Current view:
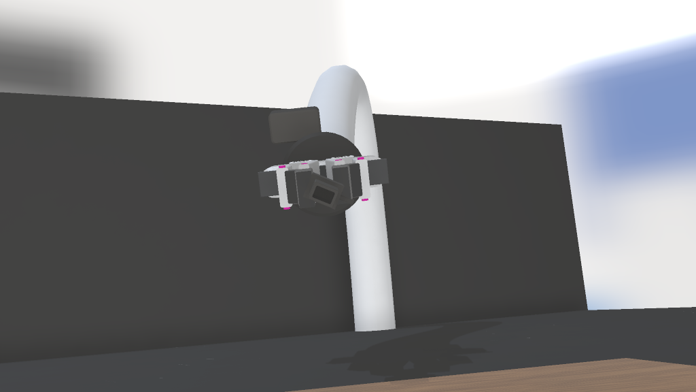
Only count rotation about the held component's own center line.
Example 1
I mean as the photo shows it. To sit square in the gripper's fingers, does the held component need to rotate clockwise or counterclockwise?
counterclockwise

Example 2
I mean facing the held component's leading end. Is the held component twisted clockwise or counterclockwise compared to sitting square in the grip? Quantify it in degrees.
clockwise, 28°
